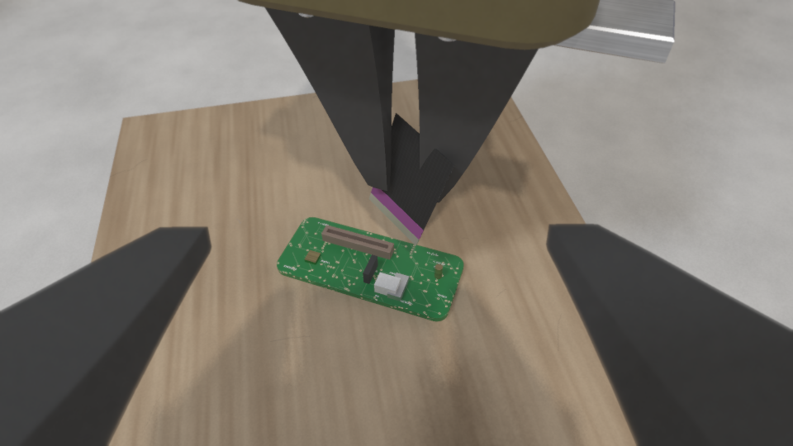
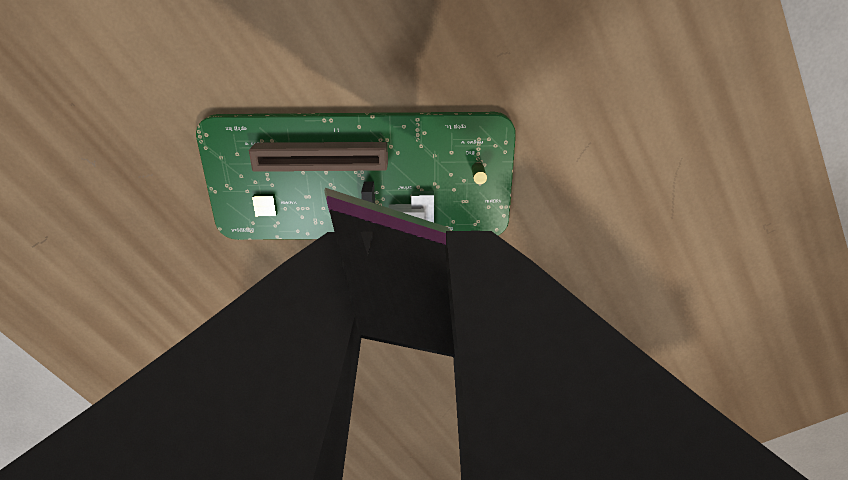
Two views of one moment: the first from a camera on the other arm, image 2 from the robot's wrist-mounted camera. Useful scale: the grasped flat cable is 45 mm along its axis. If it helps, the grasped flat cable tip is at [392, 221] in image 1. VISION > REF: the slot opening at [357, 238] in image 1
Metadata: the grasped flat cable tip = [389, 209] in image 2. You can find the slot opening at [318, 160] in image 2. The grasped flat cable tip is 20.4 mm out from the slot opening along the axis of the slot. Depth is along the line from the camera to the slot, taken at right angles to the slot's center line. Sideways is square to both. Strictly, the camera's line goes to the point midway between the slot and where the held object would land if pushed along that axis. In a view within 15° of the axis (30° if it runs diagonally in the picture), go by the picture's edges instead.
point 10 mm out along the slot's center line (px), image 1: [355, 222]
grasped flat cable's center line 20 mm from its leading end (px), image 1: [405, 188]
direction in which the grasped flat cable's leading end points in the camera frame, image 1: [-0.22, 0.57, 0.79]
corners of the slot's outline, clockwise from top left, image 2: [256, 156], [378, 155], [378, 163], [258, 164]
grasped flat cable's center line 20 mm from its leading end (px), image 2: [413, 259]
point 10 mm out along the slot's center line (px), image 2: [309, 176]
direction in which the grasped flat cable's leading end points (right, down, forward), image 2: [-0.25, -0.44, 0.86]
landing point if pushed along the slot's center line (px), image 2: [394, 172]
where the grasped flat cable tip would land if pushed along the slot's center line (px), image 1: [393, 254]
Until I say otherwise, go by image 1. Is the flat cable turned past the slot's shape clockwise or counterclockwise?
clockwise
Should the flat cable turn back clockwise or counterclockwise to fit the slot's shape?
counterclockwise
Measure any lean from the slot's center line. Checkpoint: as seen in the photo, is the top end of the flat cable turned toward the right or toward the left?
right
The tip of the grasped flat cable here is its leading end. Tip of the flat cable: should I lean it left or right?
Right.
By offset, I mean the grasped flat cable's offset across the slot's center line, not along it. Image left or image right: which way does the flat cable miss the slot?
Image right
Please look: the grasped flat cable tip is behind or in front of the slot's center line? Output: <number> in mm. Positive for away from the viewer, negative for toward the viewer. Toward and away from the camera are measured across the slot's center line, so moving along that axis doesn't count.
-9.9
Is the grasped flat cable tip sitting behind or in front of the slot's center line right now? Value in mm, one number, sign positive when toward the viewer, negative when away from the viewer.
9.9
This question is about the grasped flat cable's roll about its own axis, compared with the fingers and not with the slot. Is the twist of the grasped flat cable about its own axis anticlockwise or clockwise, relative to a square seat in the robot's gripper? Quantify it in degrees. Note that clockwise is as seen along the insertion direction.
clockwise, 25 degrees
